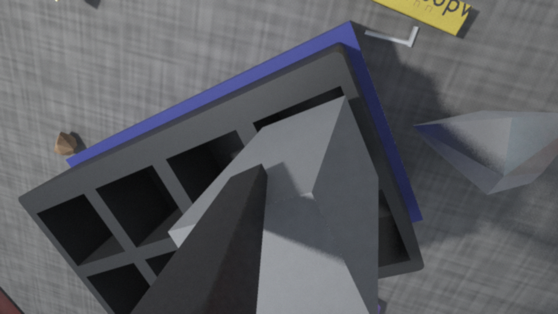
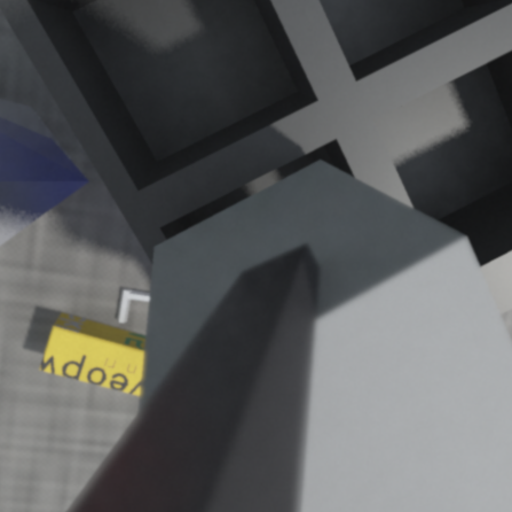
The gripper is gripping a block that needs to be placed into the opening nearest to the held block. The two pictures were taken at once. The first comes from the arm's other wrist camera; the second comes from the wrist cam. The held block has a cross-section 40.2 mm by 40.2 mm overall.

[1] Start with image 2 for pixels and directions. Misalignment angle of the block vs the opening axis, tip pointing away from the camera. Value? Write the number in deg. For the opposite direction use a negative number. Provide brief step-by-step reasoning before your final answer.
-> If it were straight, the block would be seen about 19° from end-on
It's seen about 18° from end-on
Its rear end leans 19 - 18 = 1° towards the camera, so its tip points away from the camera
Answer: 1
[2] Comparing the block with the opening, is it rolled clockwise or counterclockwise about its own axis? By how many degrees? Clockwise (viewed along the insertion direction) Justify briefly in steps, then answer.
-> Across its tip, its midline runs from x=200, y=324 to x=358, y=237
Matched to the opening, that would run from x=200, y=324 to x=358, y=237
So it's rolled about 0°
Answer: 0°
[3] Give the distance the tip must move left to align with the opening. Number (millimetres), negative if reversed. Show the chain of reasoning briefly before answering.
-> Tip at x=280, y=280, opening at x=292, y=266
Gap along the axis ≈ 7.3 mm
Pushed straight in, it lands at x=278, y=270
Its miss has a component of 15.2 px left
Scale that way ≈ 4.28 px/mm
Offset = 15.2 / 4.28 = 3.6 mm
Answer: -3.6
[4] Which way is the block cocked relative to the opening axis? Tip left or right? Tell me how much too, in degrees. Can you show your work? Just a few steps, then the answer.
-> Tip at x=280, y=280
50 mm back along its center line: x=329, y=369
If it were straight, that would be at x=305, y=380
The difference has a component of 25.8 px right
At about 6.48 px/mm, that's 25.8 / 6.48 = 4.0 mm
Its rear end leans asin(4.0 / 50) = 5° that way, so its tip points left
Answer: left, 5°
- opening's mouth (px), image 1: x=313, y=147
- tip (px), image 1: x=319, y=152
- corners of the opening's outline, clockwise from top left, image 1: x=252, y=122, x=340, y=85, x=375, y=172, x=290, y=199
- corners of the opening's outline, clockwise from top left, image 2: x=159, y=227, x=336, y=138, x=414, y=301, x=251, y=385
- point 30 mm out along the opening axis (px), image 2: x=307, y=311
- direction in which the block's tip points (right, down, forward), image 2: [-0.24, -0.21, 0.95]
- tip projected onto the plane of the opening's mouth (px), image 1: x=320, y=146
